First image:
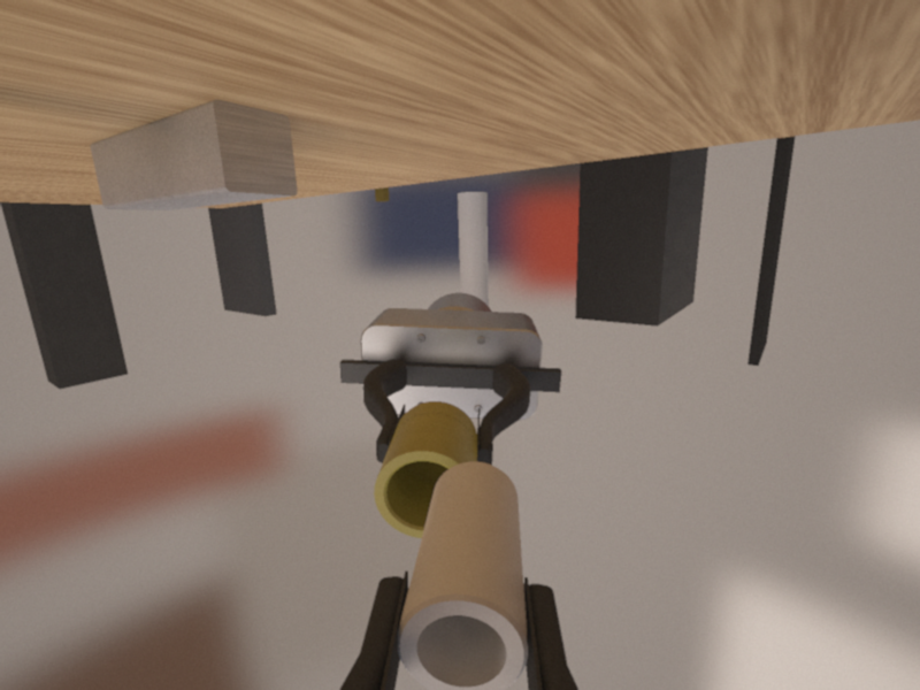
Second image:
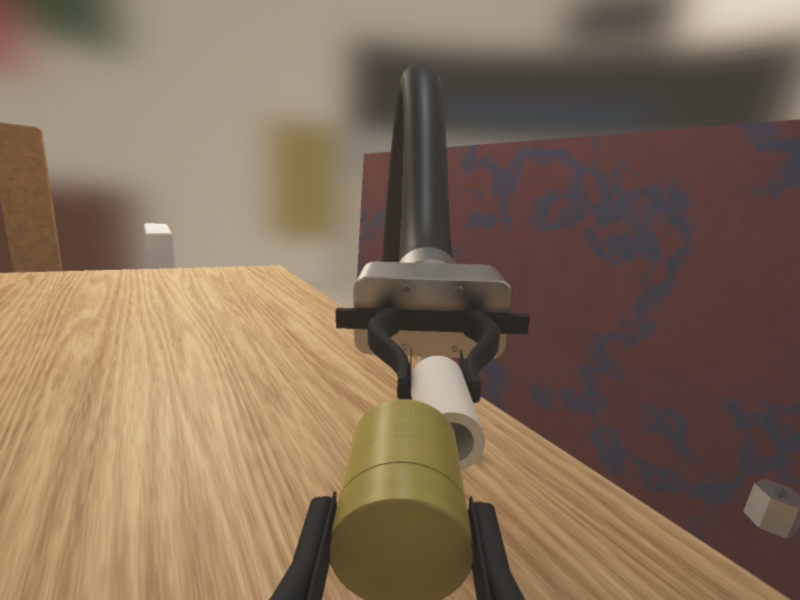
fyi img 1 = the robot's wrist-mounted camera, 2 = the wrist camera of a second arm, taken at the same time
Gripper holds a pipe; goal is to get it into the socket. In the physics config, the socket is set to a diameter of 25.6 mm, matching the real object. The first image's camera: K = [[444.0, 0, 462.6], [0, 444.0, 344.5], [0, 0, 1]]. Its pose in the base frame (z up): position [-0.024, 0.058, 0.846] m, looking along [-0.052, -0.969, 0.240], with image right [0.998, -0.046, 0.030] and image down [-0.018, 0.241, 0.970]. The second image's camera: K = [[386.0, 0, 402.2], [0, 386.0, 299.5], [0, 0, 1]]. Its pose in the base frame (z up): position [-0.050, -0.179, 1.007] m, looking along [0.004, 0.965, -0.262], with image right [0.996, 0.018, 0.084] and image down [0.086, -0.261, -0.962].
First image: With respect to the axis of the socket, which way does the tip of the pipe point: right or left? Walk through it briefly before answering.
Tip at [475, 499]
30 mm back along its center line: [468, 576]
If it were straight, that would be at [473, 580]
The difference has a component of 5.4 px left
At about 4.33 px/mm, that's 5.4 / 4.33 = 1.2 mm
Its tail end leans asin(1.2 / 30) = 2° that way, so its tip points right
Answer: right

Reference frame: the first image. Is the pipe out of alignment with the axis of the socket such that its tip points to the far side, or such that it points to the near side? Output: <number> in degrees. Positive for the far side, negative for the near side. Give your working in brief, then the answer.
If it were straight, the pipe would be seen about 36° from end-on
It's seen about 34° from end-on
Its tail end leans 36 - 34 = 2° to the near side, so its tip points to the far side
Answer: 2

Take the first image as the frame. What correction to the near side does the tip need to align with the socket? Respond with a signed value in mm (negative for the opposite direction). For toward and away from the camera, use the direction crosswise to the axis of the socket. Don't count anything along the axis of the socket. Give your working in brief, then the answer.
Tip at [475, 499], socket at [424, 496]
Gap along the axis ≈ 11.7 mm
Pushed straight in, it lands at [476, 477]
Its miss has a component of 25.5 px to the near side
Scale that way ≈ 2.65 px/mm
Offset = 25.5 / 2.65 = 9.6 mm
Answer: -9.6

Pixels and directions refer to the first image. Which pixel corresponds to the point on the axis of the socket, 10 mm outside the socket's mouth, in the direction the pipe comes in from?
[420, 516]

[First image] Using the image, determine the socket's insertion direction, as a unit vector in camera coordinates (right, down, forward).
[0.04, -0.29, 0.96]

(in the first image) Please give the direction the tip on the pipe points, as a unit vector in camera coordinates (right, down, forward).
[0.08, -0.25, 0.96]

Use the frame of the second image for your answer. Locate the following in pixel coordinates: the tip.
[450, 443]

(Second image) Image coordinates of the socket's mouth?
[404, 444]

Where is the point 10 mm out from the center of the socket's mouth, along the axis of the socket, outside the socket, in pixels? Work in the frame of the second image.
[404, 425]

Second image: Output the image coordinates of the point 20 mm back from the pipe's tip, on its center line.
[443, 412]

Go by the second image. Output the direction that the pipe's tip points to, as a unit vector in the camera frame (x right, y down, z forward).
[0.02, 0.27, -0.96]

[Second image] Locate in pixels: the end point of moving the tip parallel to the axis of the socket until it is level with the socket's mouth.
[453, 466]

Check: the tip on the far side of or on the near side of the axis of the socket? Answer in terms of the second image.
far side

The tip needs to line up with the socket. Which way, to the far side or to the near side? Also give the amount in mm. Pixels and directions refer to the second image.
9.8 mm to the near side
